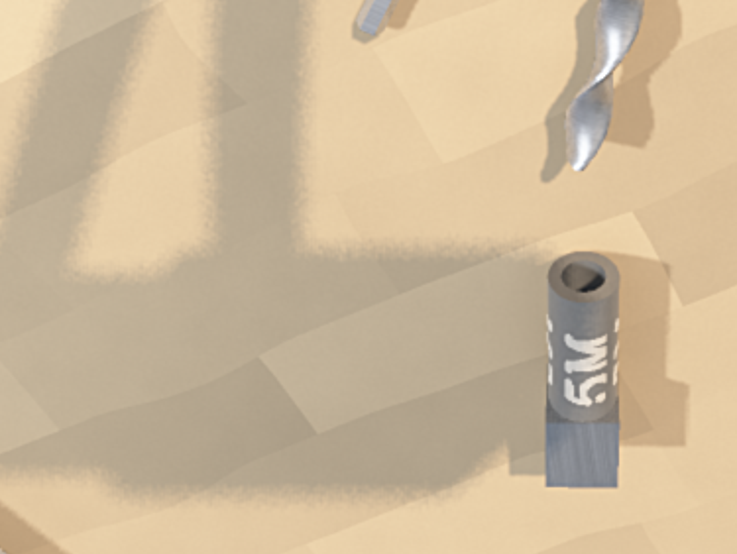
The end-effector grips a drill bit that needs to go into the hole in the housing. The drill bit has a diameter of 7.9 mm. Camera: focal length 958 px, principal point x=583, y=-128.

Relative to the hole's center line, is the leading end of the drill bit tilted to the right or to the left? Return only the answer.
left

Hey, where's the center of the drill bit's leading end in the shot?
x=576, y=157

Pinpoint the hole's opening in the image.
x=583, y=276

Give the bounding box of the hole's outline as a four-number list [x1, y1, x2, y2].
[561, 260, 605, 292]

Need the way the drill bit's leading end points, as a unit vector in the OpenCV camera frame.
[-0.26, 0.93, 0.28]

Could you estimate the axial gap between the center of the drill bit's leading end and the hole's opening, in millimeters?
26

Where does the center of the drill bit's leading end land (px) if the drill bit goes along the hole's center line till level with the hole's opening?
x=575, y=276

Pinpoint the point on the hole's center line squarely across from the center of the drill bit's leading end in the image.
x=585, y=157
